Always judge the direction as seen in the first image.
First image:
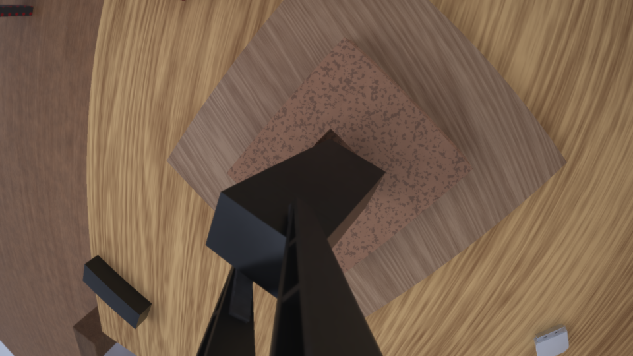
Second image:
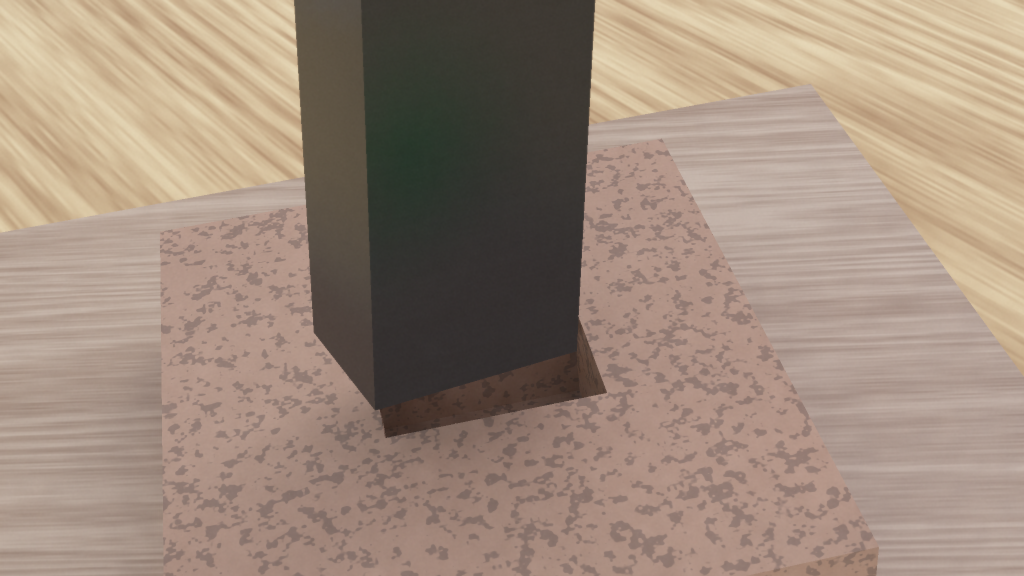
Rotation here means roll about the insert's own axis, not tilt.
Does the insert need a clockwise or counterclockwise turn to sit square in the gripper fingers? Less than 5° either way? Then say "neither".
Clockwise
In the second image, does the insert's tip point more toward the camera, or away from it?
Away
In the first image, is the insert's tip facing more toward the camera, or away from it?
Away
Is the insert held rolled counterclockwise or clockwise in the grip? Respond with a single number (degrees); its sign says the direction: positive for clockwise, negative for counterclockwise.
-16
